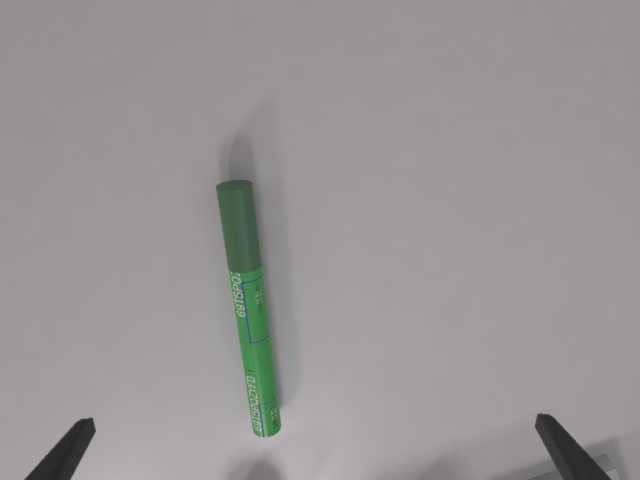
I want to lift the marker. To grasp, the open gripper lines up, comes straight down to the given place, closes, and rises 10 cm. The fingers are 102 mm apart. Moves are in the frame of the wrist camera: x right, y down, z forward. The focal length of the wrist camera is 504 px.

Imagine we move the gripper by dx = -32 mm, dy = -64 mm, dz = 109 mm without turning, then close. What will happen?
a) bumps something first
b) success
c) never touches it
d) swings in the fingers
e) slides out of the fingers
b

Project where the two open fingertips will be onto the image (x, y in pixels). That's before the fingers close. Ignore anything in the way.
[132, 191] and [360, 190]
